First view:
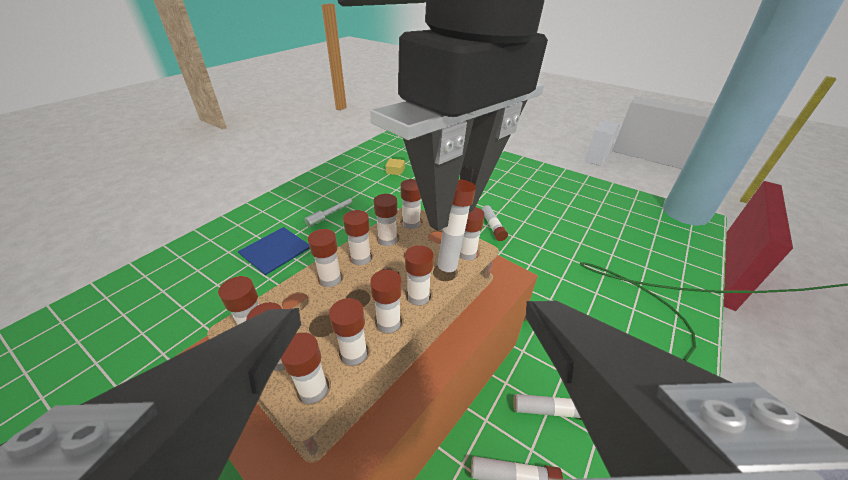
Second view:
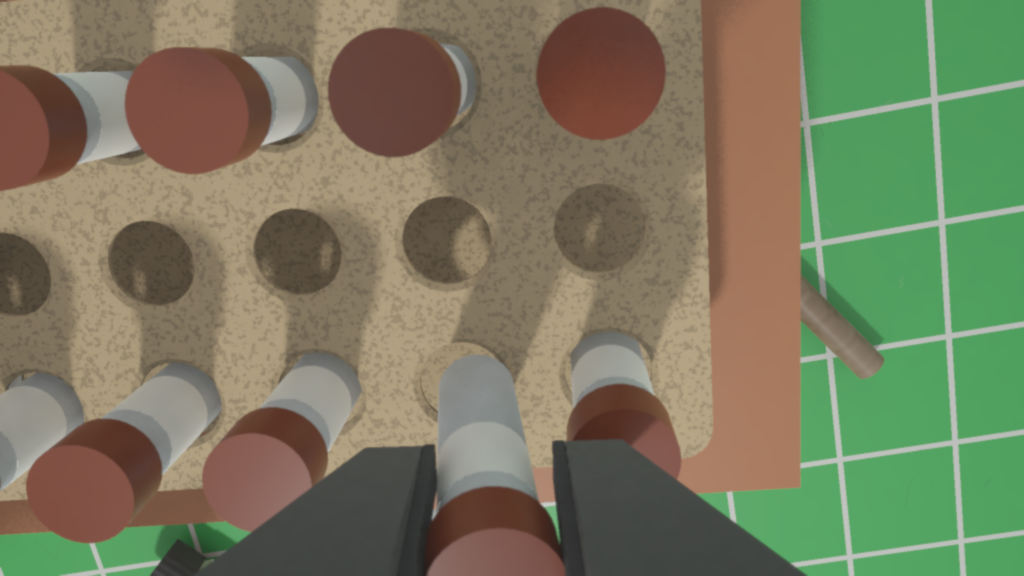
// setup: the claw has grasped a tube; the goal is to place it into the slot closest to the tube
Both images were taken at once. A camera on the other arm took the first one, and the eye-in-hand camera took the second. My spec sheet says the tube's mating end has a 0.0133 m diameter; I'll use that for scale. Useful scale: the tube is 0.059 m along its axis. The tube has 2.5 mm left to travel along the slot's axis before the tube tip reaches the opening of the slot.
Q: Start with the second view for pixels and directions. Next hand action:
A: Swing the tube's rear end 7° to the left, pivoting on its tip. Move the tube 2.6 mm to the left and 1.1 mm further from the camera. Then guide it straight in.
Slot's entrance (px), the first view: (444, 271)
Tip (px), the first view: (447, 266)
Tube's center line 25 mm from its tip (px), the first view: (452, 235)
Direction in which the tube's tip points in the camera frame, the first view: [-0.11, 0.82, 0.57]
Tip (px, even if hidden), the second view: (476, 388)
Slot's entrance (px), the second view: (462, 384)
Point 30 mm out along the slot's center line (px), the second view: (440, 462)
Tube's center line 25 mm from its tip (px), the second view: (482, 451)
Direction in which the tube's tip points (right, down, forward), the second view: [-0.09, -0.26, 0.96]
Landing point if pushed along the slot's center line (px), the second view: (477, 382)
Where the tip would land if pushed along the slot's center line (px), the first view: (446, 269)

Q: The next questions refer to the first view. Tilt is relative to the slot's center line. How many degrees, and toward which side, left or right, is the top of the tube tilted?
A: 4 degrees, right
